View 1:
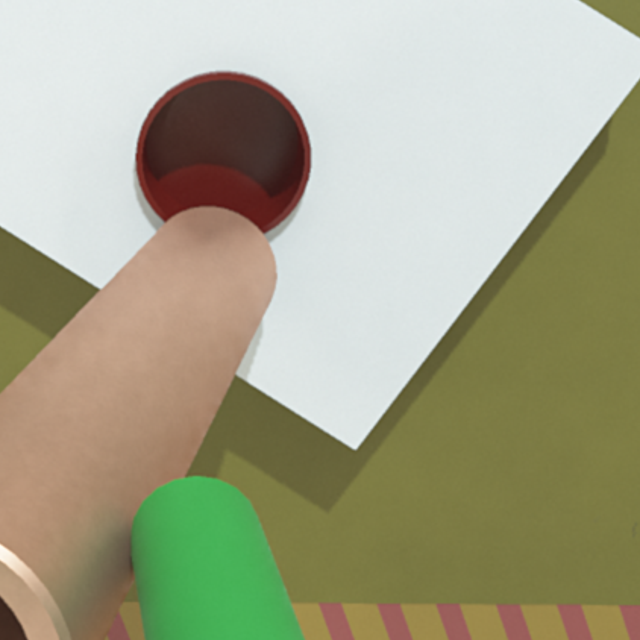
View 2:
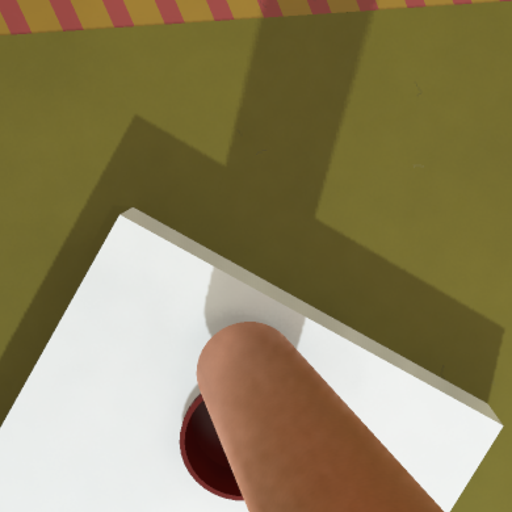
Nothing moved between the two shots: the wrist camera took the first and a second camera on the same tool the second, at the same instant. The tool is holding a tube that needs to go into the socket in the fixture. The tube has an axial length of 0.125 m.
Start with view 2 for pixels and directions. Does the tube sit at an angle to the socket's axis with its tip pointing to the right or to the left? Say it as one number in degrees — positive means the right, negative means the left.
-11
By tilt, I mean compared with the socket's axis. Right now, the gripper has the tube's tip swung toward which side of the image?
Left
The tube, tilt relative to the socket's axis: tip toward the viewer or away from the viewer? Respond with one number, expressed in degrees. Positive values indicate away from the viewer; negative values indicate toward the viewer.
2
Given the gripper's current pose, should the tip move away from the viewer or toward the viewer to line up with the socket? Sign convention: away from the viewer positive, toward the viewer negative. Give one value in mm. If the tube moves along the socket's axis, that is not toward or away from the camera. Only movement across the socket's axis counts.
20.4
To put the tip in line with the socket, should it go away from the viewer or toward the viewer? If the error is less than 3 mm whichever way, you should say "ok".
Away
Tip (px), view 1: (210, 270)
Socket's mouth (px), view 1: (222, 159)
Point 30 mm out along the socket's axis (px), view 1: (225, 195)
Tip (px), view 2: (247, 370)
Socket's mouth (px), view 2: (245, 441)
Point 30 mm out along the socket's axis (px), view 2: (239, 487)
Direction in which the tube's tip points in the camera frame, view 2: [-0.34, -0.18, 0.92]
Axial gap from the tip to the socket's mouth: 5.3 mm
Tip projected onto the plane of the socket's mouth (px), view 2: (248, 364)
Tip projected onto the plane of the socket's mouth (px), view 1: (210, 262)
